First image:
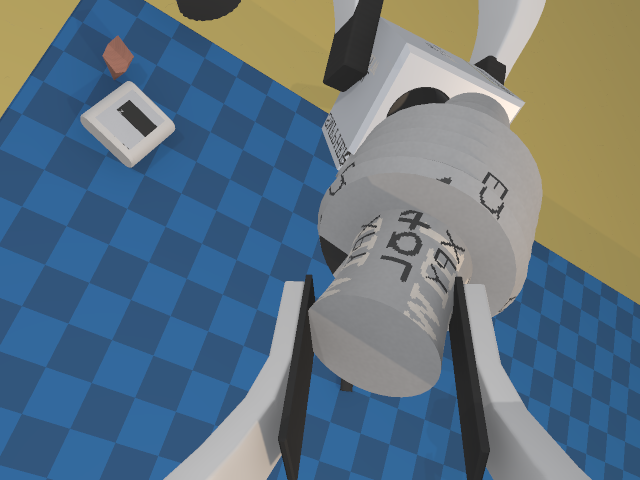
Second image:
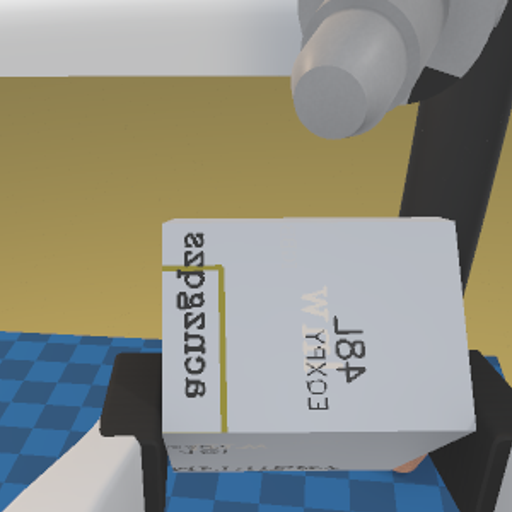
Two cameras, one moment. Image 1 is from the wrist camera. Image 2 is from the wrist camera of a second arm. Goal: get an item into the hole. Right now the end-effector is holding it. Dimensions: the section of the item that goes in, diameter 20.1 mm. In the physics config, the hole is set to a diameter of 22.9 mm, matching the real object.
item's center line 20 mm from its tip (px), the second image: (363,52)
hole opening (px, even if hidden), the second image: (328,263)
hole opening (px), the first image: (419,122)
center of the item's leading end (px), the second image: (329,104)
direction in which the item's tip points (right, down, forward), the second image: [-0.43, 0.75, -0.49]
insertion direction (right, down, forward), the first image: [-0.15, -0.58, 0.80]
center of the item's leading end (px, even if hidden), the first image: (475,118)
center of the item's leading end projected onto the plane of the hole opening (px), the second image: (337,230)
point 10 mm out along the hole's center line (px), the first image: (429,134)

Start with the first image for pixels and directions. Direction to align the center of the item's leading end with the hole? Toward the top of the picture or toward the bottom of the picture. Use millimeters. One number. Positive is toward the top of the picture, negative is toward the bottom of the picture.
-12

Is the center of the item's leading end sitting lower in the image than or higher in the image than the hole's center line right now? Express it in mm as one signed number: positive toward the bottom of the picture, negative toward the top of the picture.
-12
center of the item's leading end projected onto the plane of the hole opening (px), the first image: (444,87)

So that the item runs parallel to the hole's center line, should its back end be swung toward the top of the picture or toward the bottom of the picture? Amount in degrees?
5° up

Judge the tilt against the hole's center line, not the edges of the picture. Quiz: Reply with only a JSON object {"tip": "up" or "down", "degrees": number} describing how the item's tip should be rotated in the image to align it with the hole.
{"tip": "down", "degrees": 5}
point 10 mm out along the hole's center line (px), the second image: (326,217)

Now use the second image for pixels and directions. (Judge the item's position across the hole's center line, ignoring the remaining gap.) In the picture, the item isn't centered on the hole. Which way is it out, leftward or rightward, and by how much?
Rightward, 2 mm

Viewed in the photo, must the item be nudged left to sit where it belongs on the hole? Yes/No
Yes
